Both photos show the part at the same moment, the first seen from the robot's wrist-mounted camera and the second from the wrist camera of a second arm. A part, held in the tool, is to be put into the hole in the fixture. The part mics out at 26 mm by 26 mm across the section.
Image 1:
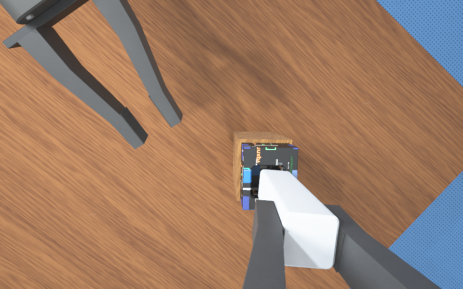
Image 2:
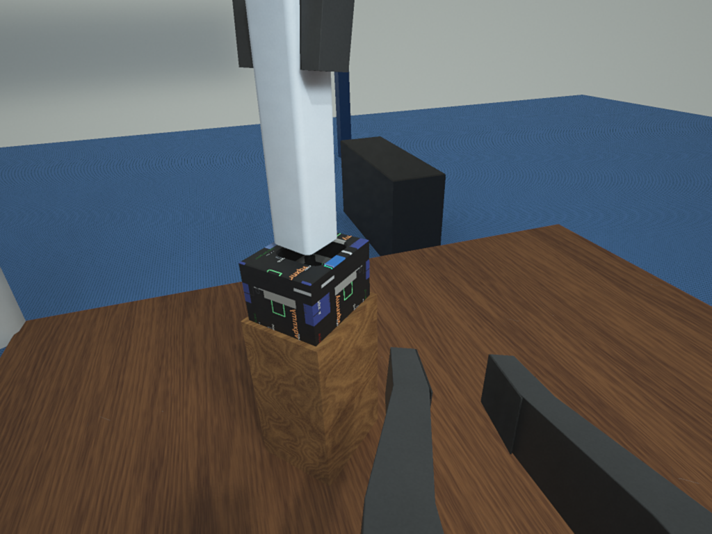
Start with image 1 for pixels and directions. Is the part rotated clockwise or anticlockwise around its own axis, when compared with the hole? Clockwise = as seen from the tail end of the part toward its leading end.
Clockwise

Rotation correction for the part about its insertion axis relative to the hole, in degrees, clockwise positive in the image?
-4

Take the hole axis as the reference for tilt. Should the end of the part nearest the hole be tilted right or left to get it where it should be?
left

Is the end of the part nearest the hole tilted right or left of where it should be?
right

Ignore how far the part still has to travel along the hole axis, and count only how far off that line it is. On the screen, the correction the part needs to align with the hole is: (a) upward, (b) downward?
(a) upward

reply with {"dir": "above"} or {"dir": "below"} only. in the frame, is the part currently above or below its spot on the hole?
{"dir": "below"}

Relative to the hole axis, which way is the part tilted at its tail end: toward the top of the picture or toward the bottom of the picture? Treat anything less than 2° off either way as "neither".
neither
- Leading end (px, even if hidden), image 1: [274, 185]
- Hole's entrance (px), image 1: [268, 182]
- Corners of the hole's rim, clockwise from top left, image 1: [251, 165], [285, 166], [284, 199], [250, 199]
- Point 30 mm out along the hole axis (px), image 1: [274, 192]
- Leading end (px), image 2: [306, 241]
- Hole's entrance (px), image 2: [312, 248]
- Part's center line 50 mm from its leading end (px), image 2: [299, 151]
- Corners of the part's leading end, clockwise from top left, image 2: [275, 244], [304, 228], [336, 238], [308, 256]
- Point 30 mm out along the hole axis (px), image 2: [307, 196]
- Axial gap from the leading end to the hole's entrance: 2.6 mm
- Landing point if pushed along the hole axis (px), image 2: [306, 245]
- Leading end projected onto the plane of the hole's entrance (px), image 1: [273, 184]
